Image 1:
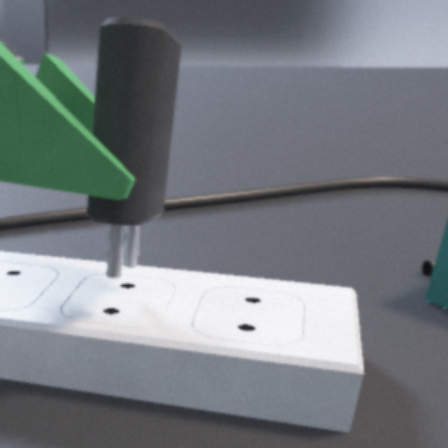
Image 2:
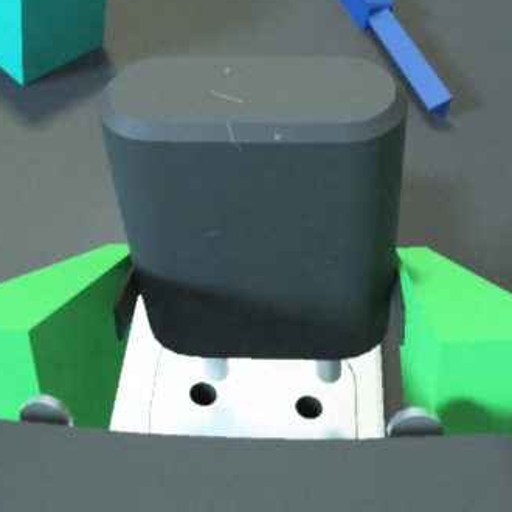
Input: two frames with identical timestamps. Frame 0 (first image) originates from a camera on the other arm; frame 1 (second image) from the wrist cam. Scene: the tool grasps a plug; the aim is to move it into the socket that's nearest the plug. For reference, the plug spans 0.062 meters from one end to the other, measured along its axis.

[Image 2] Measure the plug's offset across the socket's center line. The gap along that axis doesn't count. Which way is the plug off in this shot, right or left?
It's off to the right.
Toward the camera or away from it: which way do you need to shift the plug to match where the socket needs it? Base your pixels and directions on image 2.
Toward
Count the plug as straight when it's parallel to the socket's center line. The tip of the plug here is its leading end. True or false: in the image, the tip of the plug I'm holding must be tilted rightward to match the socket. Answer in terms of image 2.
False
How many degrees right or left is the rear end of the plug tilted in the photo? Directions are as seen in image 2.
11.7° left.
